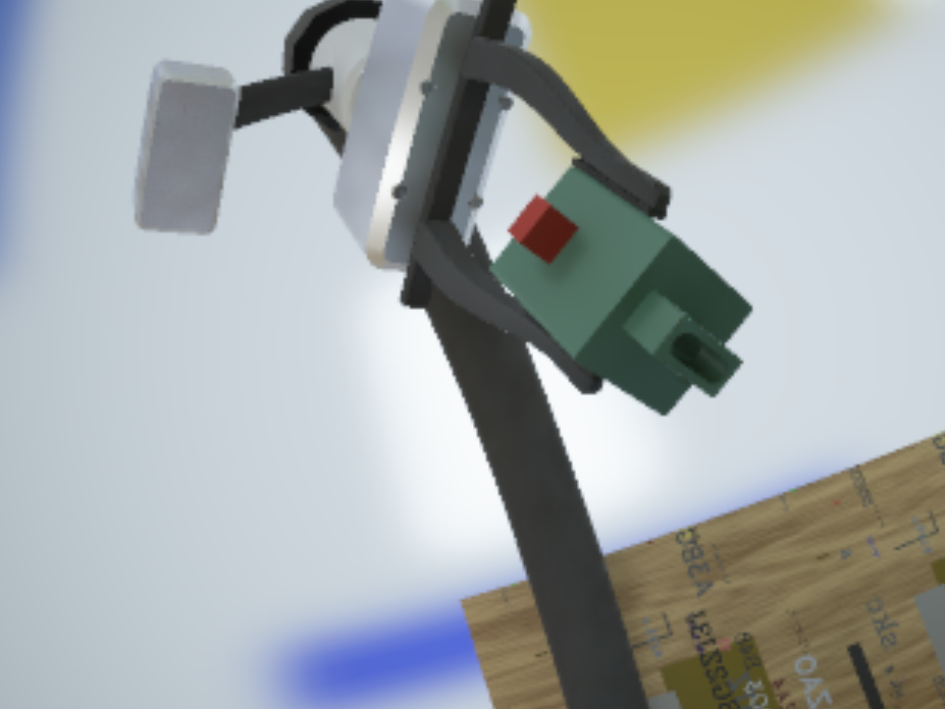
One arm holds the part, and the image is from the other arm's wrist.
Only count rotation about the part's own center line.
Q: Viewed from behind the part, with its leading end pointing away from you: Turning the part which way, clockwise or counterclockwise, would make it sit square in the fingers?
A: clockwise
